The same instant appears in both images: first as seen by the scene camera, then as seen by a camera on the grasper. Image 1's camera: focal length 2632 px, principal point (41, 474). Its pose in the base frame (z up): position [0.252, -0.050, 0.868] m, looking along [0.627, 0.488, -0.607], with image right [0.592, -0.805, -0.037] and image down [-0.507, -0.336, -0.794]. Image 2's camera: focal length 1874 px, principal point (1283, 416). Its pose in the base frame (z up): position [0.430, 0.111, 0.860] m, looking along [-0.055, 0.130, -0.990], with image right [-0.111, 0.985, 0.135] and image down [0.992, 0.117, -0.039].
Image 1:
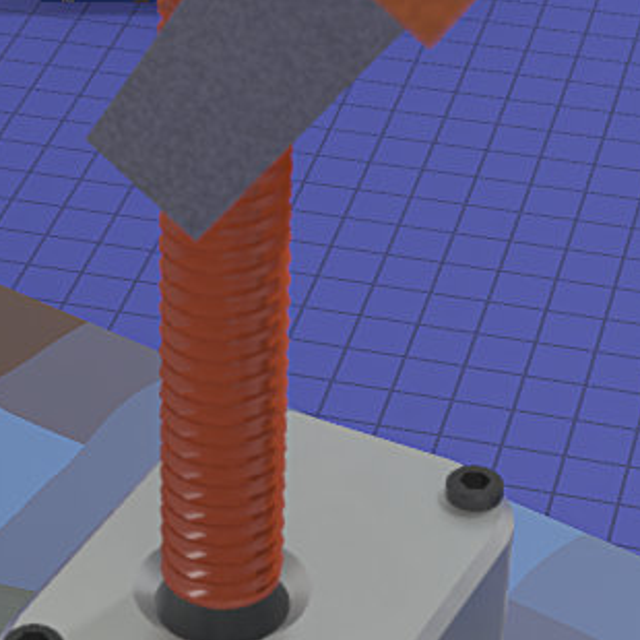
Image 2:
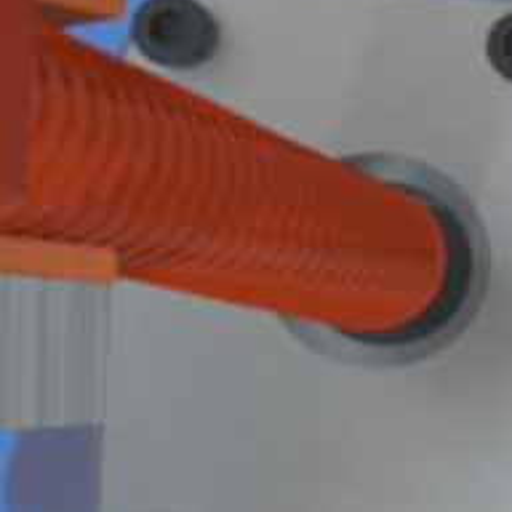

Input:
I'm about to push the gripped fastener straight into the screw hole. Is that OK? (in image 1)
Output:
Yes. It's lined up and straight, so guide it straight in.
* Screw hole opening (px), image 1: (221, 587)
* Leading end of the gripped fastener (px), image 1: (221, 573)
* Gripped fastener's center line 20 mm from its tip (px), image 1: (223, 406)
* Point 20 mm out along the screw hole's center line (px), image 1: (222, 421)
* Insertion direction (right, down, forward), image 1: [0.04, 0.79, 0.61]
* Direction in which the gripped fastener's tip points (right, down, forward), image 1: [0.03, 0.80, 0.60]
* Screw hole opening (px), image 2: (377, 260)
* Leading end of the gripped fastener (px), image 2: (370, 257)
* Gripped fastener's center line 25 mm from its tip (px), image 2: (237, 212)
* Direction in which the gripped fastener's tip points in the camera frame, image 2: [-0.13, 0.04, 0.99]
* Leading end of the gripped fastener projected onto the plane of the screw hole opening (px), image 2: (377, 260)
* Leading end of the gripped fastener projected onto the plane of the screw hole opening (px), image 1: (221, 586)
